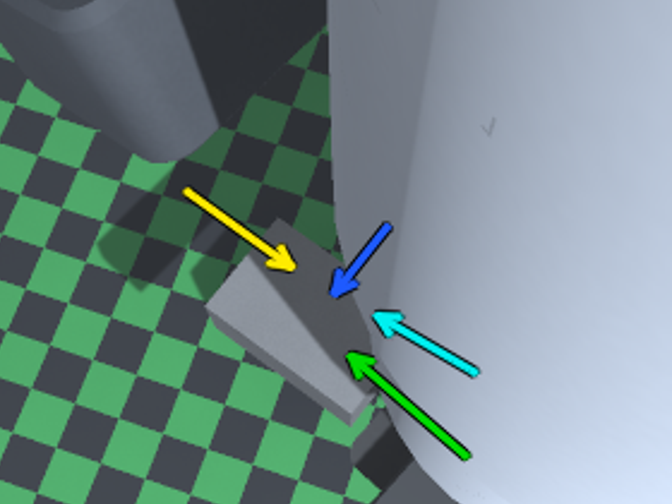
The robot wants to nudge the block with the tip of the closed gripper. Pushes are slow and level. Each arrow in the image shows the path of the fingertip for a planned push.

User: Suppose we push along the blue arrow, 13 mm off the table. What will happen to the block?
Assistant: It slides along with almost no turn.
